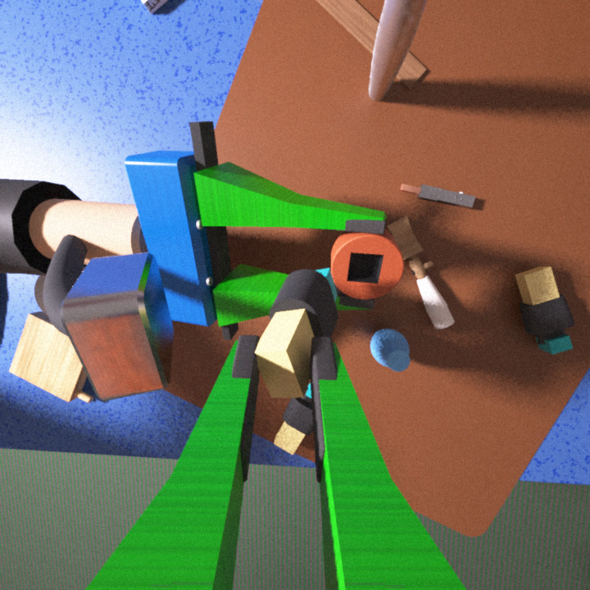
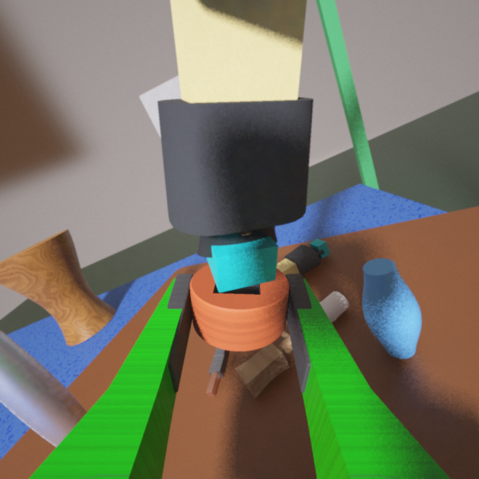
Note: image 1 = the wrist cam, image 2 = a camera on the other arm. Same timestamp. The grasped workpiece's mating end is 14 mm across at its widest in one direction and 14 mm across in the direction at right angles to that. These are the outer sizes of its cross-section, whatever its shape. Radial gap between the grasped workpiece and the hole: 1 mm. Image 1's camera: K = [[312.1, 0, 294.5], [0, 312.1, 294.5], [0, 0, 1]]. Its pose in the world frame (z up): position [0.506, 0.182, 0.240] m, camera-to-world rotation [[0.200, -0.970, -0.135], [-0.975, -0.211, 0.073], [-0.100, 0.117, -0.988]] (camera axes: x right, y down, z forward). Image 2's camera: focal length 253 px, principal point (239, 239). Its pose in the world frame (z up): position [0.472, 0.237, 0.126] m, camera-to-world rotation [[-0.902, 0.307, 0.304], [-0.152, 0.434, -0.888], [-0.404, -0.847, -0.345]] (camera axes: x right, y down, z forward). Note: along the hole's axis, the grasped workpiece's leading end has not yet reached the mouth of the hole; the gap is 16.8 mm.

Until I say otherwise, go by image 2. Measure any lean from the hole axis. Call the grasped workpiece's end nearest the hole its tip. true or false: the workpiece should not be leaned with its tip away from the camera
true

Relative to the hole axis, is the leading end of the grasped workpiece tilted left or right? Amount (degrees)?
1 deg right

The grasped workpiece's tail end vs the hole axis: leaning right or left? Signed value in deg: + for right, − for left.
-1

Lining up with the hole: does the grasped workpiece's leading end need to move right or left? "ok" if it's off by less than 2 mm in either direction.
ok

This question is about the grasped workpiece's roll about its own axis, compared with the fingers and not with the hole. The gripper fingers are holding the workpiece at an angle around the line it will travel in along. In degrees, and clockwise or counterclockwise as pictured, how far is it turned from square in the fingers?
20 degrees, counterclockwise

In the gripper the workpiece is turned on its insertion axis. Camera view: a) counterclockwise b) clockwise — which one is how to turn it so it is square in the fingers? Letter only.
b

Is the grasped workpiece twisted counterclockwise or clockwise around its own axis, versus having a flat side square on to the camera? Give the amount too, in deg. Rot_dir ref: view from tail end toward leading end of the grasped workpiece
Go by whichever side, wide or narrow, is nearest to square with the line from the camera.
17 deg counterclockwise

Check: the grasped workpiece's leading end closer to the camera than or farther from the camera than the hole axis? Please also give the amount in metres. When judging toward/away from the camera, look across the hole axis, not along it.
0.0220 m closer

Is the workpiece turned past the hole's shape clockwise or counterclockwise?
counterclockwise

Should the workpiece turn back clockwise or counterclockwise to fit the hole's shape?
clockwise
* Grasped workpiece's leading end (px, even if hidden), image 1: (319, 283)
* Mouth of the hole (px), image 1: (364, 268)
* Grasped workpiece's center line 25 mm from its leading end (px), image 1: (306, 312)
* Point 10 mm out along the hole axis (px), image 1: (366, 277)
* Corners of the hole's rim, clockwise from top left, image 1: (350, 252), (383, 254), (378, 283), (346, 281)
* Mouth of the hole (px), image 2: (237, 281)
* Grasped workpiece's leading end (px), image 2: (238, 269)
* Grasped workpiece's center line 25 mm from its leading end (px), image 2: (237, 173)
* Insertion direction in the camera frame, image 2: [-0.01, 0.93, 0.37]
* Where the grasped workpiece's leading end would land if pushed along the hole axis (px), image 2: (238, 322)
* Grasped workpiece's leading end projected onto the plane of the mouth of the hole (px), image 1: (320, 267)

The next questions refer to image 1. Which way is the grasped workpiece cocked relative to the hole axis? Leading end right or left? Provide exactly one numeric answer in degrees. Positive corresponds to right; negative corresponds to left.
9
